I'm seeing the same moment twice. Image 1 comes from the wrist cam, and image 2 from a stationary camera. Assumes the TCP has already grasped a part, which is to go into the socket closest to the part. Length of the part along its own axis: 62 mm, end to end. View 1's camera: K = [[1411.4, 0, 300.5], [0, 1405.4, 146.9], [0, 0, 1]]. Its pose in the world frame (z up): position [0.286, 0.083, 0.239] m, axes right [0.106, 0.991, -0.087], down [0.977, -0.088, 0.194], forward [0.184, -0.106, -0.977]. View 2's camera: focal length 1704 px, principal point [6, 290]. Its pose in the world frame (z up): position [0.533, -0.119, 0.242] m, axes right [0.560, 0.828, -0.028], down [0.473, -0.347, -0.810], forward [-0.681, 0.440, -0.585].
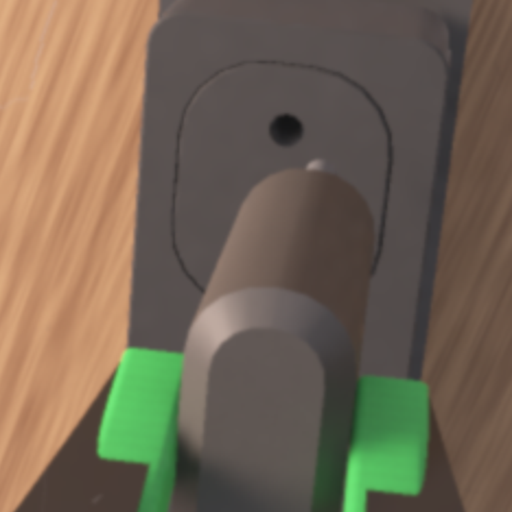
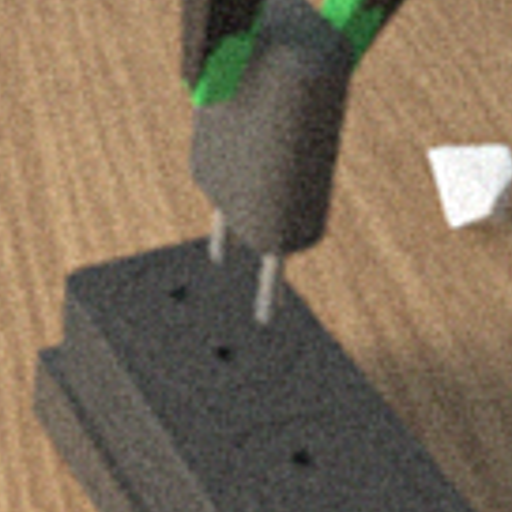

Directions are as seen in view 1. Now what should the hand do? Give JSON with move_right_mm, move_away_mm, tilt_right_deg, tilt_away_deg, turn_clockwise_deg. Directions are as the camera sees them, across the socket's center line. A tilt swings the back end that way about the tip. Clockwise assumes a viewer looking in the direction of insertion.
{"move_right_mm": -6.5, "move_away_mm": -1.6, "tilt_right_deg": 0, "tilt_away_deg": 0, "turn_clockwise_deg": 0}
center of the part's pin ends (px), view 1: [314, 238]
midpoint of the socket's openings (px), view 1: [280, 192]
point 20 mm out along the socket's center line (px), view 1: [263, 240]
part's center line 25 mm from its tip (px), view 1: [296, 309]
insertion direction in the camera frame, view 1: [0.10, -0.29, 0.95]
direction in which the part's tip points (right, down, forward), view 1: [0.10, -0.29, 0.95]
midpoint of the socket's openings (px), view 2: [204, 322]
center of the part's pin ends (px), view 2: [244, 286]
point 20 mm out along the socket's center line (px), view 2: [213, 244]
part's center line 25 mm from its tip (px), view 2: [257, 183]
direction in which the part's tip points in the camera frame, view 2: [-0.01, 0.75, 0.66]
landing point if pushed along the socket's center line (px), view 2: [239, 323]
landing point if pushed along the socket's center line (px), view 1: [320, 215]
